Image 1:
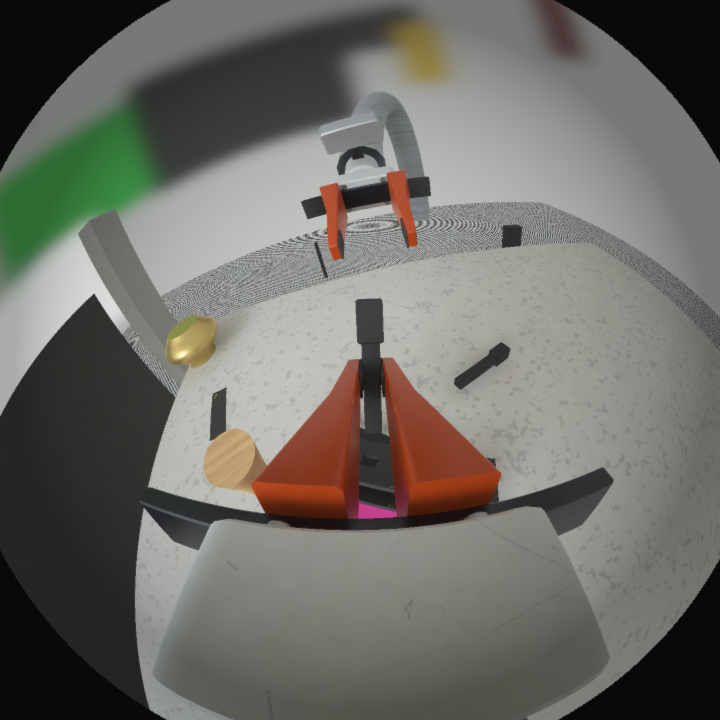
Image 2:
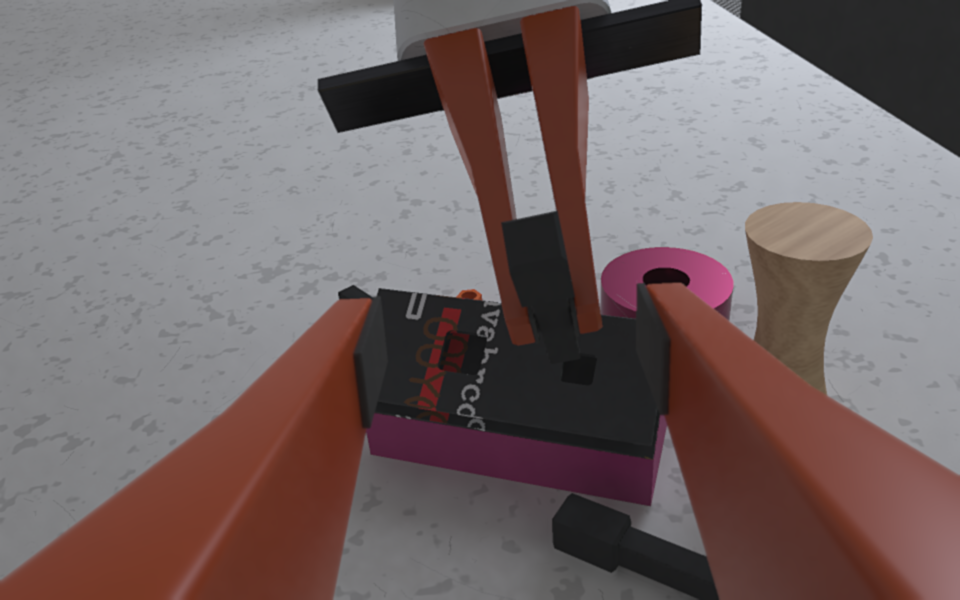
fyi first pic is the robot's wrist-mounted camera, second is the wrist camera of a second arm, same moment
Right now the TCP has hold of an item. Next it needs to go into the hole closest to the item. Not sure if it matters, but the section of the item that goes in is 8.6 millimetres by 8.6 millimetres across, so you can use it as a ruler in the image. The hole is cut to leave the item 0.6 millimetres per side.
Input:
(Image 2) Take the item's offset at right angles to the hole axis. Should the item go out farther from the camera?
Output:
Yes
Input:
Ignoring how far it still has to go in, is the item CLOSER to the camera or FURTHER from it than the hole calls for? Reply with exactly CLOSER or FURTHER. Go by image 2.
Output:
CLOSER
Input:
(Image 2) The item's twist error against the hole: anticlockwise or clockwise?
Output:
The twist error is anticlockwise.
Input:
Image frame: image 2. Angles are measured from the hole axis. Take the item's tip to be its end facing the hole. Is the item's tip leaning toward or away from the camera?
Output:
It's leaning away from the camera.
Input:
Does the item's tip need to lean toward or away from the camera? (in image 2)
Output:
It needs to lean toward the camera.
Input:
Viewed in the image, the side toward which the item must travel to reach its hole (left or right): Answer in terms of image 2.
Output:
Right
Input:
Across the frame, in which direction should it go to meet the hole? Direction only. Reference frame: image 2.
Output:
right
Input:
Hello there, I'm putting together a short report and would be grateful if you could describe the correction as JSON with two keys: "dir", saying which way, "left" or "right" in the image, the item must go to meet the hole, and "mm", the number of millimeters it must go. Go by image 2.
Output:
{"dir": "right", "mm": 2}
